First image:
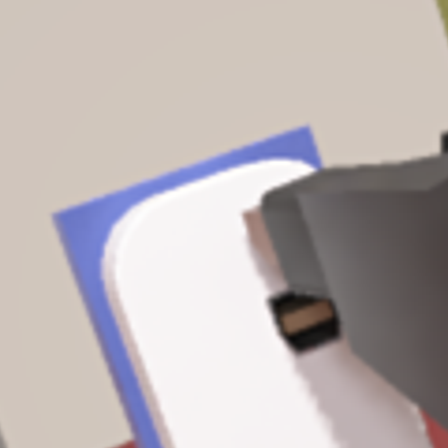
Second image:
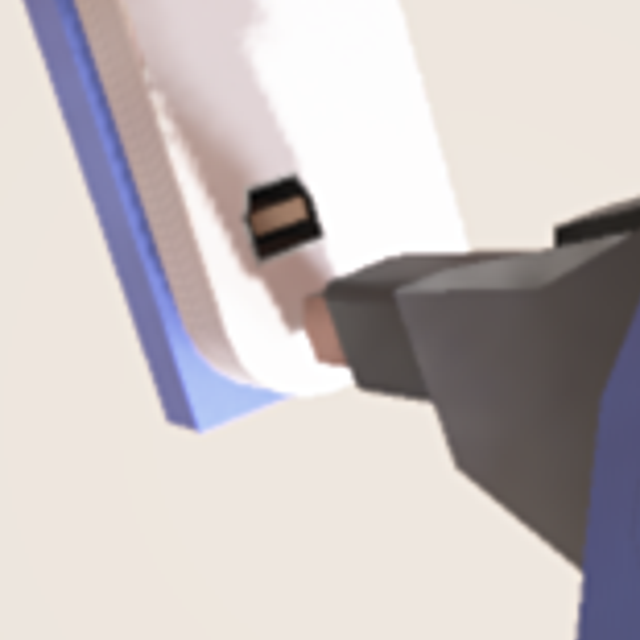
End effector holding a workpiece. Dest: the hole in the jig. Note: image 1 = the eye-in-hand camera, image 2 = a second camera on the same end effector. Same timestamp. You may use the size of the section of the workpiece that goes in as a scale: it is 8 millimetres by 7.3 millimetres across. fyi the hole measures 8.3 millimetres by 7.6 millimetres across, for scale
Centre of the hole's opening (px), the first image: (309, 317)
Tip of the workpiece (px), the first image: (279, 228)
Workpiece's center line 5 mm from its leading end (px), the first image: (292, 229)
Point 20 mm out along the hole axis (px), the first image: (356, 326)
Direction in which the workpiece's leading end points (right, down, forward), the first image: [-0.34, -0.07, 0.94]
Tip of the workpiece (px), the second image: (336, 319)
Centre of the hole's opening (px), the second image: (281, 215)
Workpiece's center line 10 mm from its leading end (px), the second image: (373, 322)
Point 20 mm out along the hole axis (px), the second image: (366, 213)
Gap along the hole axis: 4 mm
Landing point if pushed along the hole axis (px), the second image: (320, 318)
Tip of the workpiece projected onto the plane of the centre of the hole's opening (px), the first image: (271, 228)
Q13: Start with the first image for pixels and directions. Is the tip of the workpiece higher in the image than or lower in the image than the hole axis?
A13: Higher
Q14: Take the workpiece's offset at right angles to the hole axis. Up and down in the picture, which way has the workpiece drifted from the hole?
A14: Up
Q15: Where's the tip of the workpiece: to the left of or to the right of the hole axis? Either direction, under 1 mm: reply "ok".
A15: Left
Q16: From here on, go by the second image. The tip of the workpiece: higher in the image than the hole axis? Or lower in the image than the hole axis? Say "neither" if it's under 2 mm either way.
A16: Lower
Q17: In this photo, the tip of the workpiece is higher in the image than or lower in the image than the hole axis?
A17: Lower
